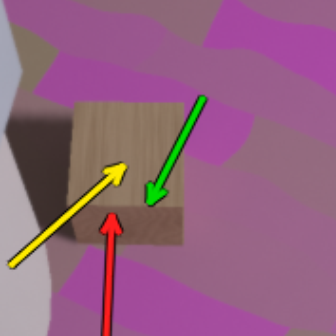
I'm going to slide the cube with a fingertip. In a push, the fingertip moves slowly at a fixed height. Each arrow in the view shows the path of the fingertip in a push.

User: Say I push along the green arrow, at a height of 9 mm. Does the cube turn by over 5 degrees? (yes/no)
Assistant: yes
